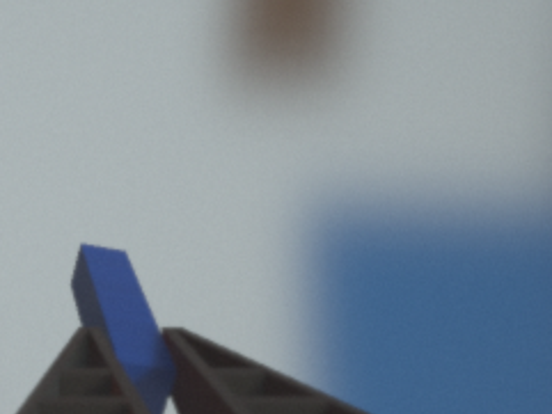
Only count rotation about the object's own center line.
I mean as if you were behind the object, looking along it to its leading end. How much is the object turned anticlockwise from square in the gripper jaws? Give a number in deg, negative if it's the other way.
-10
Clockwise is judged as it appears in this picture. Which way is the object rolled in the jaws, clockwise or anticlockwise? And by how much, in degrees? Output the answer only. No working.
Clockwise, 10°
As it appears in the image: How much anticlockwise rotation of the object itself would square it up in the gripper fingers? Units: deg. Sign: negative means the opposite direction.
+10
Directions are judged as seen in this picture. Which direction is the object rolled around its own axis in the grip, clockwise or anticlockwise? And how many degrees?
Clockwise, 10°
